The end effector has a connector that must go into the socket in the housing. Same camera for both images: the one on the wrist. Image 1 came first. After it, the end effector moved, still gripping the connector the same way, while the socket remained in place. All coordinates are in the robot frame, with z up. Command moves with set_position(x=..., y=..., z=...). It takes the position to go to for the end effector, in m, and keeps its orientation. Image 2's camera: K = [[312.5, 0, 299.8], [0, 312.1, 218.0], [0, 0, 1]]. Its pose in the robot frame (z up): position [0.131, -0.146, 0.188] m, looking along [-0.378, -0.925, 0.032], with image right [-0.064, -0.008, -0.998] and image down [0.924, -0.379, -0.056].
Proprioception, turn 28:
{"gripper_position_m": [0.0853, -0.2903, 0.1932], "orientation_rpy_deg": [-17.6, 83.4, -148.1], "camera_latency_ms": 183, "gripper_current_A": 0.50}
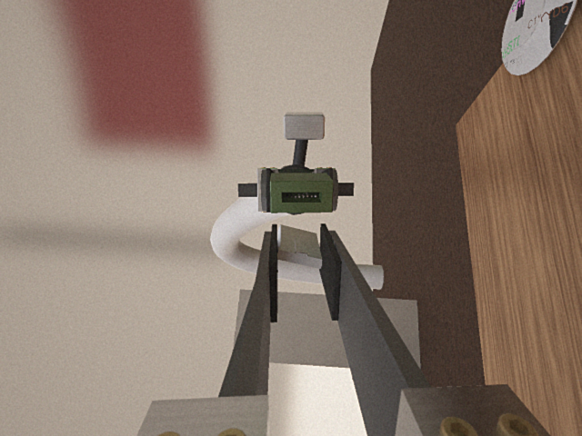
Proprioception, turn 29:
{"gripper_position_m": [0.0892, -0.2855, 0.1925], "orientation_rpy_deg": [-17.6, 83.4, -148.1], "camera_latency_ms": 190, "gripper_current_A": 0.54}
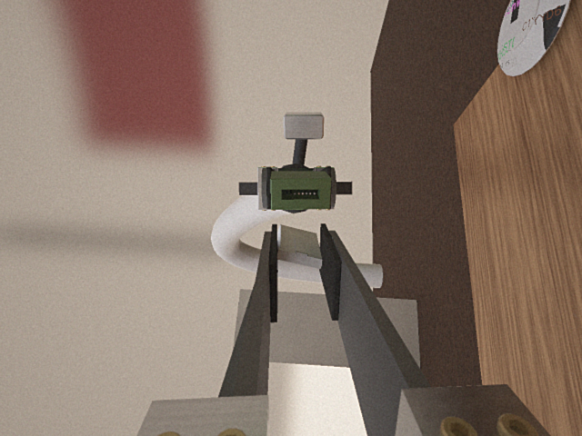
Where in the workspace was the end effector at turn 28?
[0.0853, -0.2903, 0.1932]
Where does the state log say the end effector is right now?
[0.0892, -0.2855, 0.1925]
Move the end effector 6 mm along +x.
set_position(x=0.0952, y=-0.2855, z=0.1925)
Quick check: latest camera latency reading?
190 ms
